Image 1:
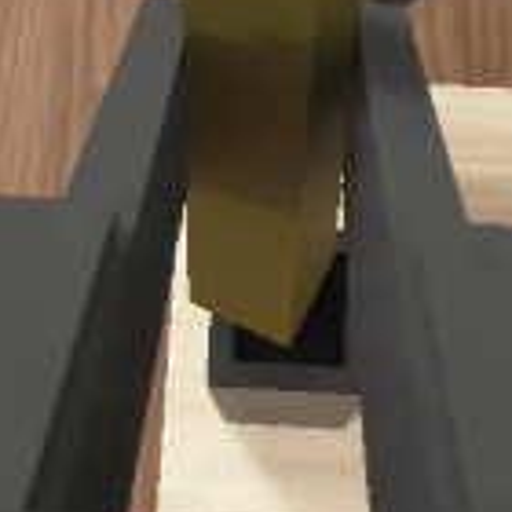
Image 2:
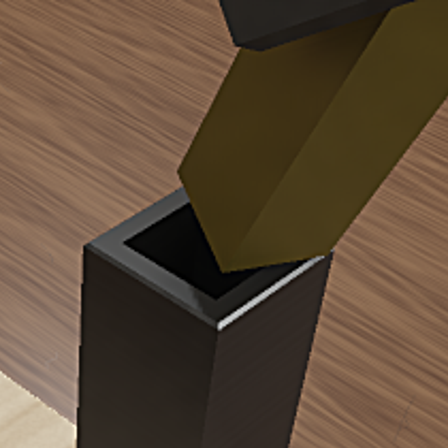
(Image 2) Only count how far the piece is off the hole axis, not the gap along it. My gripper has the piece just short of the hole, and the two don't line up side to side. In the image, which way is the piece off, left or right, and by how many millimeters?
Right, 3.9 mm
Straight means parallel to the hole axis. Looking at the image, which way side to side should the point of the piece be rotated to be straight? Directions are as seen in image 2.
Right
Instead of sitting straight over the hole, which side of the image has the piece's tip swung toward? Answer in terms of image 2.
Left
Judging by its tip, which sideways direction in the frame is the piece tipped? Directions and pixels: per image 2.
Left
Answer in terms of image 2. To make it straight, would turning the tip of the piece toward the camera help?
Yes
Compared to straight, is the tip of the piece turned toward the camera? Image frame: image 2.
No
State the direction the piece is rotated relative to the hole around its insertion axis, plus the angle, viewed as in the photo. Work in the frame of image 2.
clockwise, 22°
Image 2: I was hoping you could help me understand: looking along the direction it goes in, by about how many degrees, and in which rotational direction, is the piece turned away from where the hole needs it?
22° clockwise
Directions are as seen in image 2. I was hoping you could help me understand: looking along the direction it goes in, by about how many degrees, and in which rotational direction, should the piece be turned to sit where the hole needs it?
22° counterclockwise
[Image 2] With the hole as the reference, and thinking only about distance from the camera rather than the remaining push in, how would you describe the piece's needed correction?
Closer to the camera
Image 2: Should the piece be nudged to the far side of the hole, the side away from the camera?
No
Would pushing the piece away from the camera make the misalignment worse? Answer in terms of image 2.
Yes
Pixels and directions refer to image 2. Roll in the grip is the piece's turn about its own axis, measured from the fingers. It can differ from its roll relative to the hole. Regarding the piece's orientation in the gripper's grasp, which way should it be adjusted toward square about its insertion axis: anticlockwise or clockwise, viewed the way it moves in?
Anticlockwise
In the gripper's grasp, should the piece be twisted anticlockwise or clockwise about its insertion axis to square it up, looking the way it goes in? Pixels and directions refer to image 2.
Anticlockwise
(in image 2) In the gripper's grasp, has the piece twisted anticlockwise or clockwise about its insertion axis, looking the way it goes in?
Clockwise
